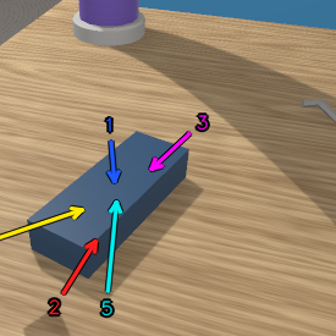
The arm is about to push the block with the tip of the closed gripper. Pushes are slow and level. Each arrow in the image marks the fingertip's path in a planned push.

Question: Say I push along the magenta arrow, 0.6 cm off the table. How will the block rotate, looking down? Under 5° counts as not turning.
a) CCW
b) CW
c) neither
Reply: c
